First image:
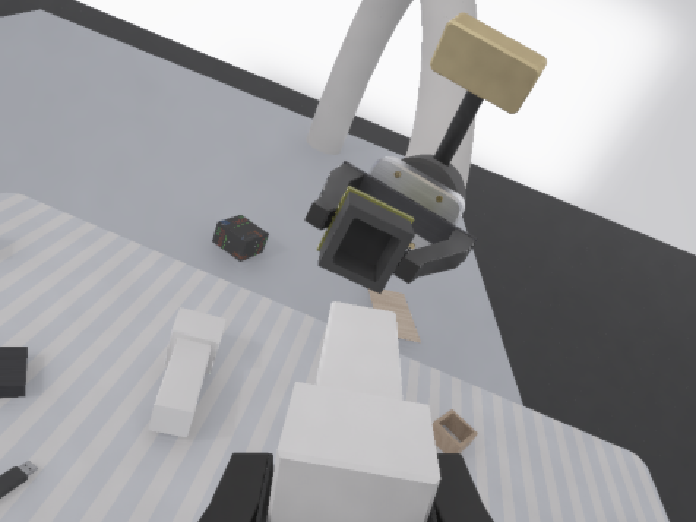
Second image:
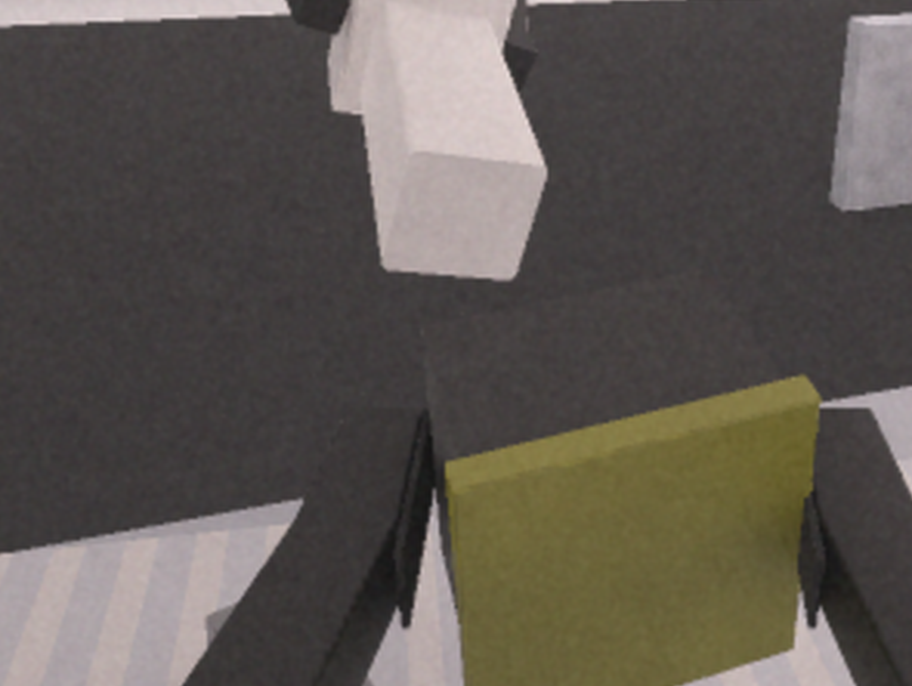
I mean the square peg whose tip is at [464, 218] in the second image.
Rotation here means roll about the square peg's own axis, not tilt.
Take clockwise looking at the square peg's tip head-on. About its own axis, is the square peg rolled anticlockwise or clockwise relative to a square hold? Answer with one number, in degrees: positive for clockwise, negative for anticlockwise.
-10
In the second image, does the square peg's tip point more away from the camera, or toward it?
Toward
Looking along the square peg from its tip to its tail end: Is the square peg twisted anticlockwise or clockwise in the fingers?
Anticlockwise
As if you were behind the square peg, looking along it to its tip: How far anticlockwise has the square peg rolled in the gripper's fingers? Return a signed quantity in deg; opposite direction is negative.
-10
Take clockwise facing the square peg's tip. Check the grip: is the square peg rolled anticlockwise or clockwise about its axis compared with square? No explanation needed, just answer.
Anticlockwise
